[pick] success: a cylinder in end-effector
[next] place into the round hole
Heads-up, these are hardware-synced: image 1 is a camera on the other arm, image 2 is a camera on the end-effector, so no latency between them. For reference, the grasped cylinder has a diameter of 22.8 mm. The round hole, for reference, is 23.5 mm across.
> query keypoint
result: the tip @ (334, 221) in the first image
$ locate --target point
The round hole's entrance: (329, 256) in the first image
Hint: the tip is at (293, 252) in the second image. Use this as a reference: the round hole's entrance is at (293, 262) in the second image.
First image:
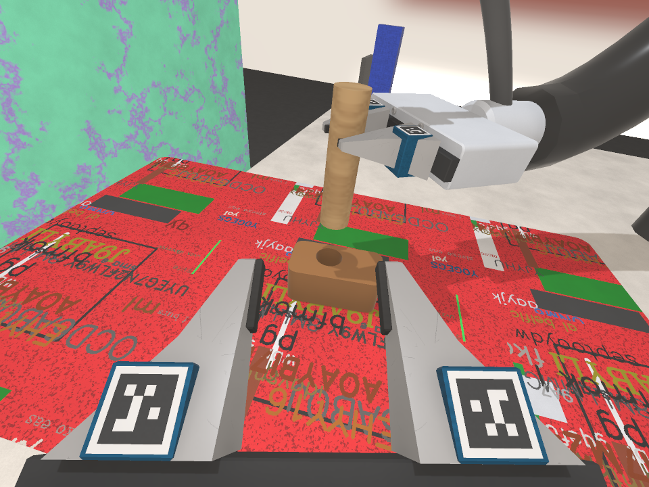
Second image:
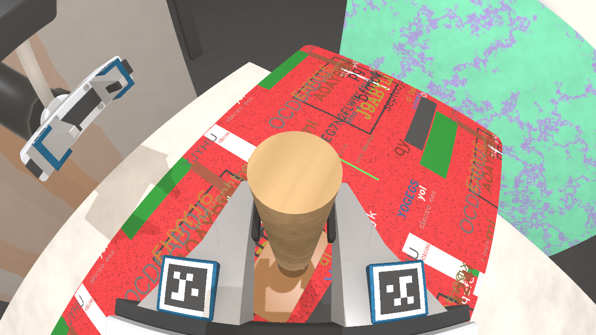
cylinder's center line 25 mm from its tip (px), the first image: (337, 193)
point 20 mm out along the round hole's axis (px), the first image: (331, 239)
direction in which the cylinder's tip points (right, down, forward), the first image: [-0.09, 0.77, 0.63]
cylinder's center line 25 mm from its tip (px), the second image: (293, 242)
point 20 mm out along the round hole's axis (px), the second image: (293, 257)
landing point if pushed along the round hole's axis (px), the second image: (293, 262)
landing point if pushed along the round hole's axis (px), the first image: (329, 256)
